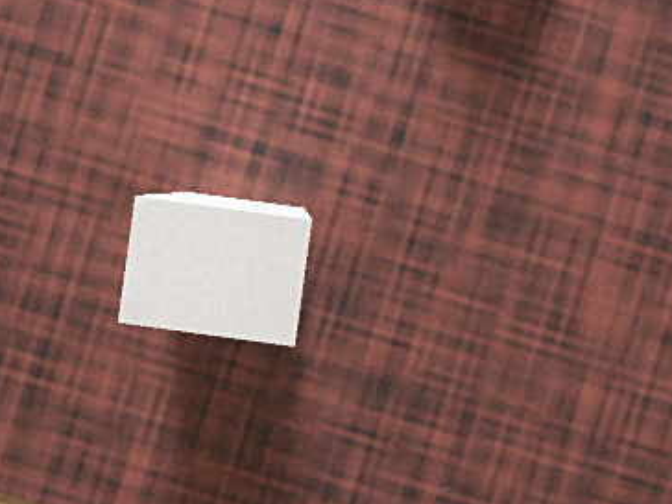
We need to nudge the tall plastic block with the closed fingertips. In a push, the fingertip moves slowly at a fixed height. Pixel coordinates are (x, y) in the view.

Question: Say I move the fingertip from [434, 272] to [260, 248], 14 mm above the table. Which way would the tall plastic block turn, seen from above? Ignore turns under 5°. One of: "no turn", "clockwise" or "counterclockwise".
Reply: no turn
